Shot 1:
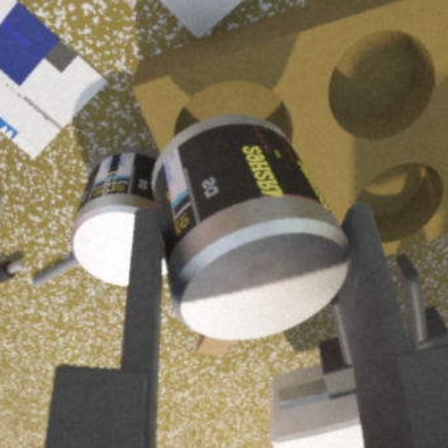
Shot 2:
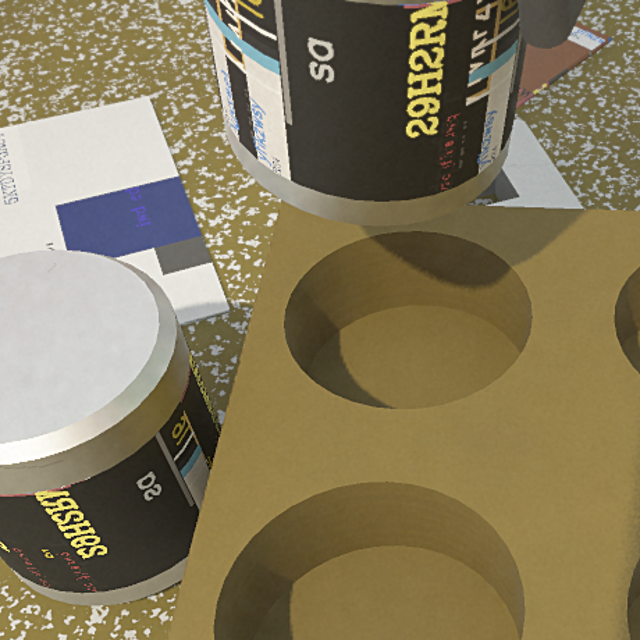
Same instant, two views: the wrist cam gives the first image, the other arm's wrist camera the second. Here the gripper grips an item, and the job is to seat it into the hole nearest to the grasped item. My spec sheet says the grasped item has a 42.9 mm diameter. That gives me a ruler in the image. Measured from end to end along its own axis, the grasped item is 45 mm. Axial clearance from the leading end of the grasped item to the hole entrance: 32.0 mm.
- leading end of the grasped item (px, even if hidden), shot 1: (223, 173)
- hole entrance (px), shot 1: (234, 136)
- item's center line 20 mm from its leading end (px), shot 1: (240, 218)
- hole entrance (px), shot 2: (409, 313)
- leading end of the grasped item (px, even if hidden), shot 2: (370, 128)
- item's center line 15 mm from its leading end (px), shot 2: (370, 42)
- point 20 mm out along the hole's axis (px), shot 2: (399, 223)
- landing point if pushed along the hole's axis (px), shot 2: (391, 284)
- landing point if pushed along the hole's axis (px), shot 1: (217, 123)
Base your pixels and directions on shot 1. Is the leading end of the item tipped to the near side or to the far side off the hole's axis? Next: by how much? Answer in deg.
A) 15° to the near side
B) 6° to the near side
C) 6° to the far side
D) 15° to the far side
B
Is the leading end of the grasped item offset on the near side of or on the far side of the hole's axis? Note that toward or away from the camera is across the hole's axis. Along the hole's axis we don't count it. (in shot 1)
near side
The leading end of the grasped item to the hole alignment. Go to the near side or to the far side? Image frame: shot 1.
far side
